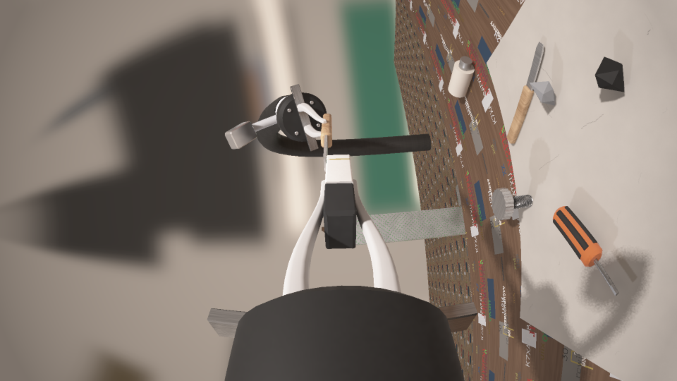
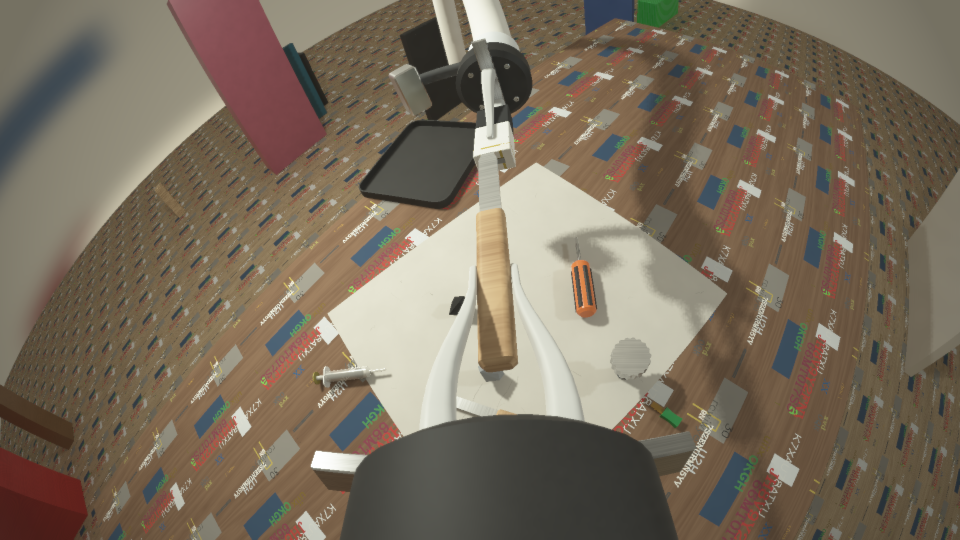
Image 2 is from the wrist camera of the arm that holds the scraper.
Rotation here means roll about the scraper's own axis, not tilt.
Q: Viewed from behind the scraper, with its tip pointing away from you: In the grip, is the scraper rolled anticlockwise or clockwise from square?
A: Anticlockwise
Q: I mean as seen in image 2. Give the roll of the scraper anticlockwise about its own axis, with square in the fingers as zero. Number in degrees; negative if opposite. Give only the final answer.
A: 12
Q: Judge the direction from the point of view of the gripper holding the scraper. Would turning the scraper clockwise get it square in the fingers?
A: Yes
